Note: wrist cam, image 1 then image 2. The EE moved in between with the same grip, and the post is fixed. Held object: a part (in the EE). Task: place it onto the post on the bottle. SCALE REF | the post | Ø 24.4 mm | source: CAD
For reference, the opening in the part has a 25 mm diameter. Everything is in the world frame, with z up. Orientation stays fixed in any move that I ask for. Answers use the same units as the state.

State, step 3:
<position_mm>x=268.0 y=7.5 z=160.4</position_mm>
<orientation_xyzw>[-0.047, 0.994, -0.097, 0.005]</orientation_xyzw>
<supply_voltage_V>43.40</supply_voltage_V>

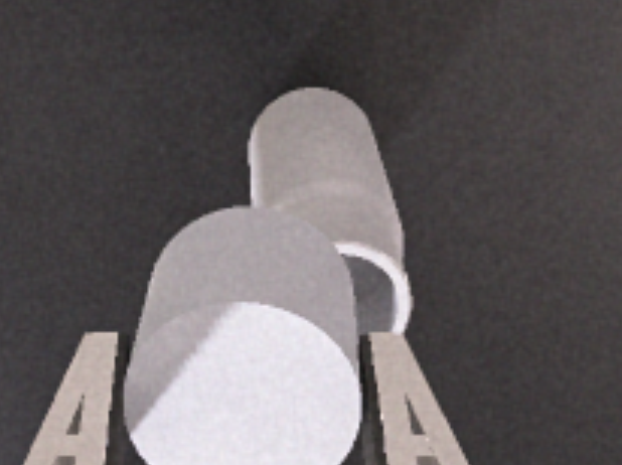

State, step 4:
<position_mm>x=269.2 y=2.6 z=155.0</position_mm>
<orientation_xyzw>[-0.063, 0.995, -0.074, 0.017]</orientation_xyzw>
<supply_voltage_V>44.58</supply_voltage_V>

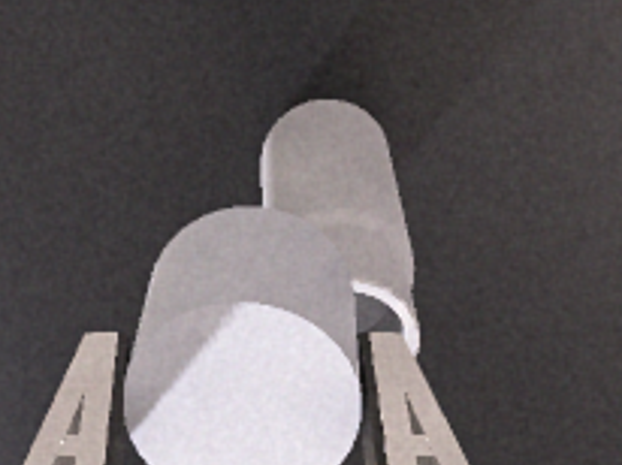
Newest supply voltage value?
44.58 V
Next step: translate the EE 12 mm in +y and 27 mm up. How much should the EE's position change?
x=0.0 y=12.0 z=27.0
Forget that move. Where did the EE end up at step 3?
x=268.0 y=7.5 z=160.4
